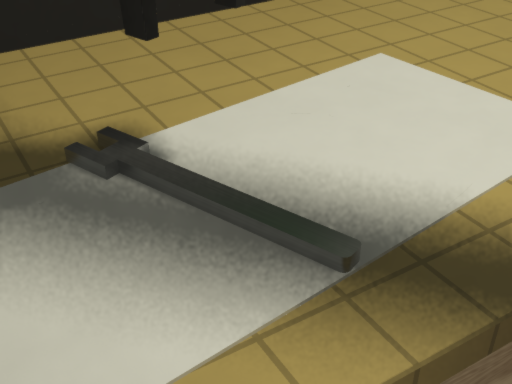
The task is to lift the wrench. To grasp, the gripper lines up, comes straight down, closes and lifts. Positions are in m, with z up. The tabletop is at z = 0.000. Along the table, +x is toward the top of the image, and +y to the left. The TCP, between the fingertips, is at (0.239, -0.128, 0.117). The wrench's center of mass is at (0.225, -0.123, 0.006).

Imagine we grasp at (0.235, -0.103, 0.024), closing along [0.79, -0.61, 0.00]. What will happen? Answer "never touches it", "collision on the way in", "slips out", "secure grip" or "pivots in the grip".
never touches it
